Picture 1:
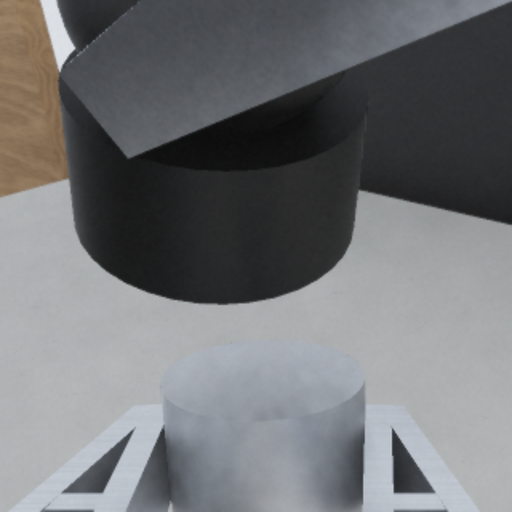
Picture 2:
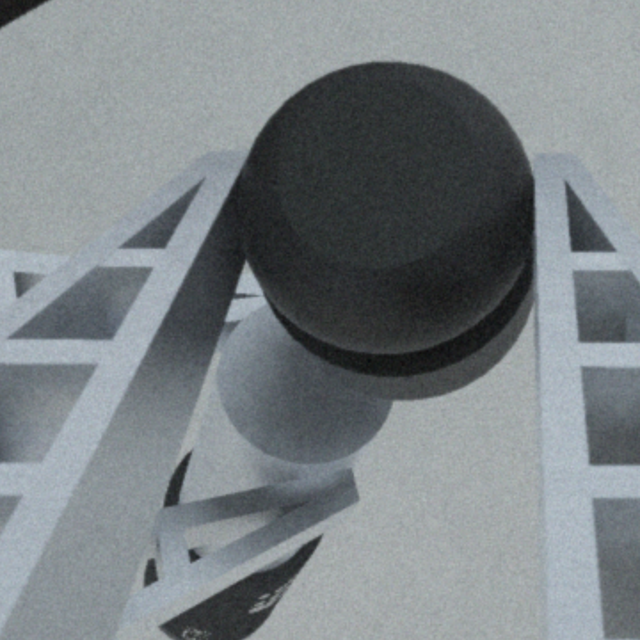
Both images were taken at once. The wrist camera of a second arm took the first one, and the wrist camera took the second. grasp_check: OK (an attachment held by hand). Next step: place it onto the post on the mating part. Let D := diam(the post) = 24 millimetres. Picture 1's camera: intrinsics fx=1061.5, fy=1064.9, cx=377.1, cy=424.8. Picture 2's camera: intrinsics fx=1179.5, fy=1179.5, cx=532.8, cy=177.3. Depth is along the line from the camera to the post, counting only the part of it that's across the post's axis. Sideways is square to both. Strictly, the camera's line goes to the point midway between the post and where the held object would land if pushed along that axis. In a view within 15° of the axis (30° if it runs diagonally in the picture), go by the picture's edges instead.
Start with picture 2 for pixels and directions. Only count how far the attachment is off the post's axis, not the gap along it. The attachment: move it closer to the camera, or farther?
Closer
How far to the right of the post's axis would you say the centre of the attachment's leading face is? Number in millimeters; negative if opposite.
+5.5
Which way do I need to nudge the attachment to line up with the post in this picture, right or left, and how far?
Left, 5.5 mm
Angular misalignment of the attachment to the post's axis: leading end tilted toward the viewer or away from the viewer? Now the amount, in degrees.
Away, 18.3 degrees
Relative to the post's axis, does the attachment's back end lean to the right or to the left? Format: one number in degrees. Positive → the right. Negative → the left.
-11.8
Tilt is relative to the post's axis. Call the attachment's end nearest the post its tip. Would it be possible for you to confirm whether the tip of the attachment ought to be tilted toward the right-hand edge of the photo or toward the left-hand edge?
It ought to be tilted toward the left-hand edge.
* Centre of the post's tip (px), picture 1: (263, 377)
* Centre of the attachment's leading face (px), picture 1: (216, 215)
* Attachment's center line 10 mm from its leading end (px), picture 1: (216, 143)
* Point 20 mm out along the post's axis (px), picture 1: (254, 208)
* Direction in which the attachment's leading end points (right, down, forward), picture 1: [-0.11, 0.68, 0.72]
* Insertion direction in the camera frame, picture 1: [0.00, 0.90, 0.44]
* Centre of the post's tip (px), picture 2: (308, 377)
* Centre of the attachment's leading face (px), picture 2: (409, 272)
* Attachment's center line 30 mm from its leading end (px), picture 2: (387, 200)
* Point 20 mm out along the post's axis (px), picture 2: (337, 317)
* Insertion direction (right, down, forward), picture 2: [-0.32, 0.50, 0.80]
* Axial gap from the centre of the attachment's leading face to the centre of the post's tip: 16.0 mm
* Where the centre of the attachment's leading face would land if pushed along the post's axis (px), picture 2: (382, 321)
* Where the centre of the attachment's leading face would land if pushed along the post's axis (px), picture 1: (224, 339)
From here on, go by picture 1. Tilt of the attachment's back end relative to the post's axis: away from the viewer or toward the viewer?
Toward
